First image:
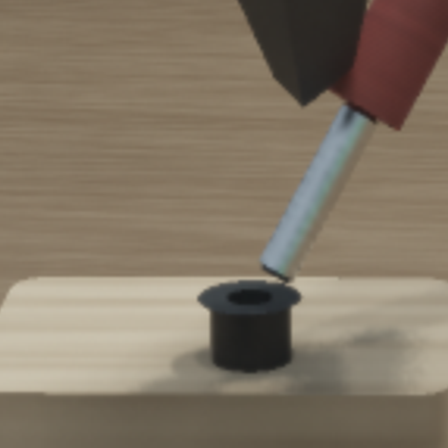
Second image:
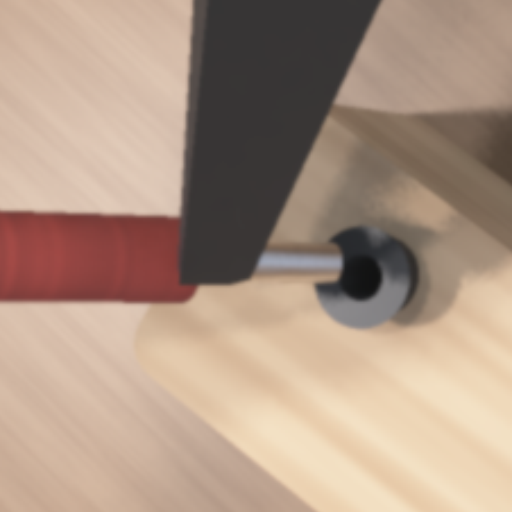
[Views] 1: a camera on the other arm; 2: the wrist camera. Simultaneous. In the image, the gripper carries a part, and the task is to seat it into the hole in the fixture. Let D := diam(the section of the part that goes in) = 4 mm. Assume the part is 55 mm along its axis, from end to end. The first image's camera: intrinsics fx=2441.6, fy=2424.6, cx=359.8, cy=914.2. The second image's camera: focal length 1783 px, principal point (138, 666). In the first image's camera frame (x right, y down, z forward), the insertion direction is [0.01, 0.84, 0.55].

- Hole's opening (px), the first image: (249, 297)
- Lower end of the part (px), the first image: (273, 276)
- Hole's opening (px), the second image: (361, 277)
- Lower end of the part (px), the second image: (335, 263)
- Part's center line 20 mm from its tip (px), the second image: (163, 259)
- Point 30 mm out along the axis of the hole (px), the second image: (243, 289)
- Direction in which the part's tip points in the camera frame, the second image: [0.88, -0.09, 0.47]
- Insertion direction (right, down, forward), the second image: [0.45, -0.22, 0.86]
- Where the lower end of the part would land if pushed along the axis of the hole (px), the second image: (343, 262)
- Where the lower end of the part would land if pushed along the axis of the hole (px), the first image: (274, 298)

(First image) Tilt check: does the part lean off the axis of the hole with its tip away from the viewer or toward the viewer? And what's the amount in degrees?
Toward, 17°

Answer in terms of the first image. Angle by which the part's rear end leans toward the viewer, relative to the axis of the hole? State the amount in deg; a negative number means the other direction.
-17

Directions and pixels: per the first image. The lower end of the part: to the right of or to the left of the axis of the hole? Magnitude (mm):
Right, 2.4 mm

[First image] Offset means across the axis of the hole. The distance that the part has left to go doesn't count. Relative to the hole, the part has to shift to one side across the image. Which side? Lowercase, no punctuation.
left

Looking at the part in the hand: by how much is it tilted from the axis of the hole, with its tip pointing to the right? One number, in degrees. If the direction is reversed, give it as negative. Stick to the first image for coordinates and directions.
-31

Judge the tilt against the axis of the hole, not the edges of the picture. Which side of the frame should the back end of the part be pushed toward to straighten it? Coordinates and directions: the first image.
Left

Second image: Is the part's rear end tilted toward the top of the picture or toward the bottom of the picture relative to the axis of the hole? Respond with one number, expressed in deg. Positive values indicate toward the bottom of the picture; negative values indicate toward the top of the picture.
-5
